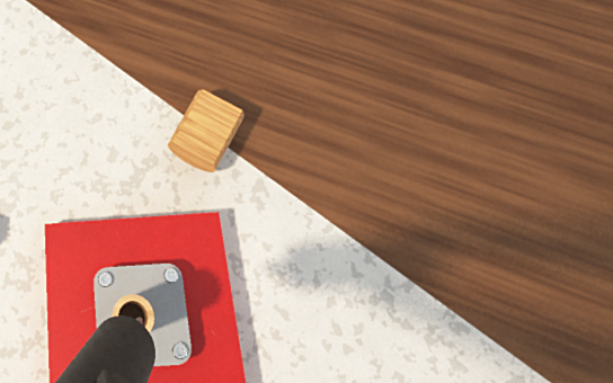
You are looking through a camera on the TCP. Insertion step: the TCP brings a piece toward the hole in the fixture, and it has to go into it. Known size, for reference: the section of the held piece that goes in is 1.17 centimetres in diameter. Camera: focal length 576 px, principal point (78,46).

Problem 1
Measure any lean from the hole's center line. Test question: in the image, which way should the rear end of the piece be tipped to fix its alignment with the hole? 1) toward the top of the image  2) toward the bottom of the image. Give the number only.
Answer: 1

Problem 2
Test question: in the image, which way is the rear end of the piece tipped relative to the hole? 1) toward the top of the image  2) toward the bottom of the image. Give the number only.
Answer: 2

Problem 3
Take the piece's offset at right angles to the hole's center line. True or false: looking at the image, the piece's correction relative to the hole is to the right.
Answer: False

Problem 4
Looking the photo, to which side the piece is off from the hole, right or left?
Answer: Right

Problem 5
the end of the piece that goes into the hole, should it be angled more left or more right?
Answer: left

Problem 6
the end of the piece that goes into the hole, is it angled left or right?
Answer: right

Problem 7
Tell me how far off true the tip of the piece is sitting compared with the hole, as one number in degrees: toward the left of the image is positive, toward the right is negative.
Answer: -11°

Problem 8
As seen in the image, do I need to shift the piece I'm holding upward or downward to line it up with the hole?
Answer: upward

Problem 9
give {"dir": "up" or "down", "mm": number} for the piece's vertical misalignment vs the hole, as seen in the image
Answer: {"dir": "down", "mm": 1.4}
